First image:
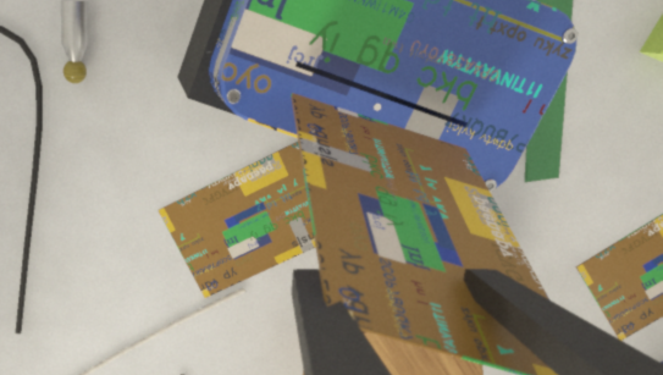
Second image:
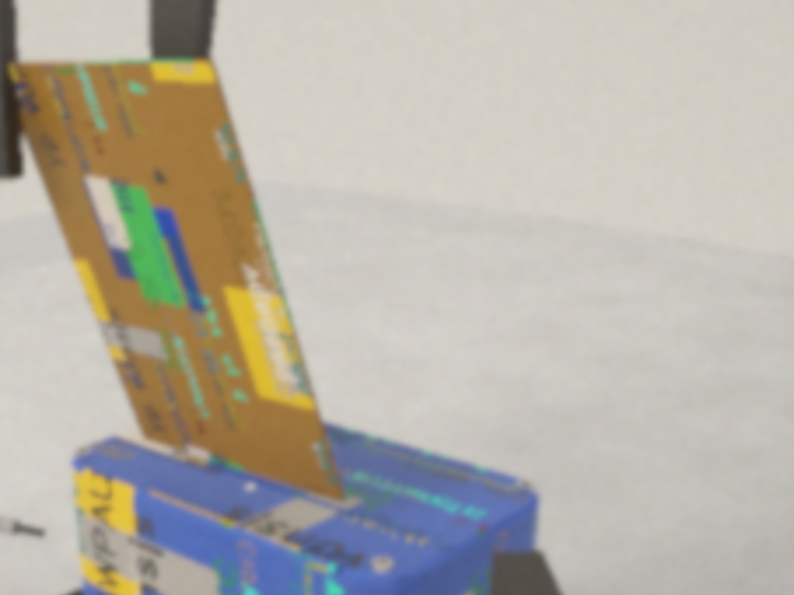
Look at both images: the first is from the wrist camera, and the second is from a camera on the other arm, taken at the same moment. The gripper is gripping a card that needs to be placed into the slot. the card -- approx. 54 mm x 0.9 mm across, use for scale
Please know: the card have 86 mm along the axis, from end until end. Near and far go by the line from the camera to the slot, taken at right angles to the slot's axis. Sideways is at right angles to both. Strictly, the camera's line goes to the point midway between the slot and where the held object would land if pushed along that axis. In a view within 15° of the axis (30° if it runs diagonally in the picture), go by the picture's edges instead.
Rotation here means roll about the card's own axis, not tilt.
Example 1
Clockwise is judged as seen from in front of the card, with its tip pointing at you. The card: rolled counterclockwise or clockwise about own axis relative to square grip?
counterclockwise
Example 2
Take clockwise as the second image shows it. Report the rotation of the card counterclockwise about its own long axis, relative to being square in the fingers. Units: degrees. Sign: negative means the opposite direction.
-16.1
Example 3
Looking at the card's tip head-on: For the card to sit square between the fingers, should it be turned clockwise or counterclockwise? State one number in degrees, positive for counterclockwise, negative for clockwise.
-16.1
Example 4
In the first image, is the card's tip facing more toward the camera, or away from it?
away
